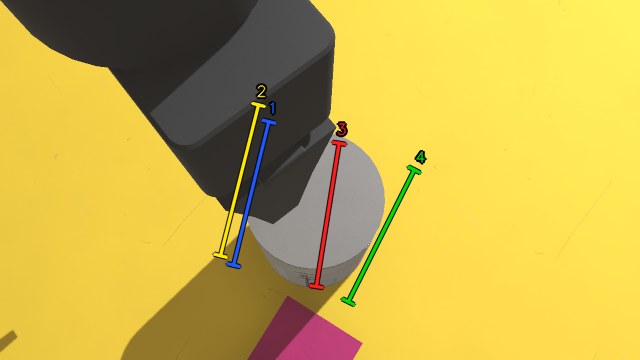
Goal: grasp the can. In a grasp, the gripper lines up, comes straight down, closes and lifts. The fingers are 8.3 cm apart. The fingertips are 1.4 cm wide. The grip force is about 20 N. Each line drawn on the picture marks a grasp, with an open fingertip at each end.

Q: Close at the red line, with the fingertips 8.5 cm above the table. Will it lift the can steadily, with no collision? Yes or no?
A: Yes

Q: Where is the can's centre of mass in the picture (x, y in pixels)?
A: (314, 218)
